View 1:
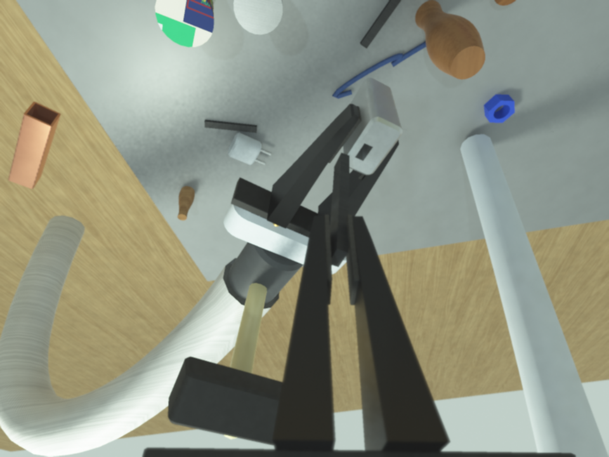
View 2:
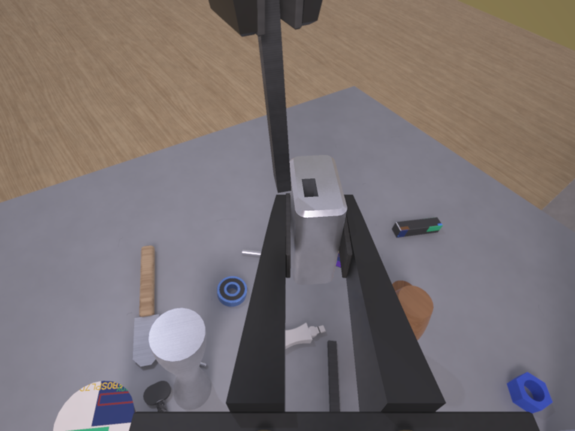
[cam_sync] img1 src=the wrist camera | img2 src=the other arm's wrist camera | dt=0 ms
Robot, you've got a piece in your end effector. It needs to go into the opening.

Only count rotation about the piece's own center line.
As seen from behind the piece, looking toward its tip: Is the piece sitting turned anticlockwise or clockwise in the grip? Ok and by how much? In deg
Clockwise, 19.8°

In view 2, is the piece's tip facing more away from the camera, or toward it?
Away

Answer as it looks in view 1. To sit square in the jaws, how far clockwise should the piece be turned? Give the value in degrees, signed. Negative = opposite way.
-19.8
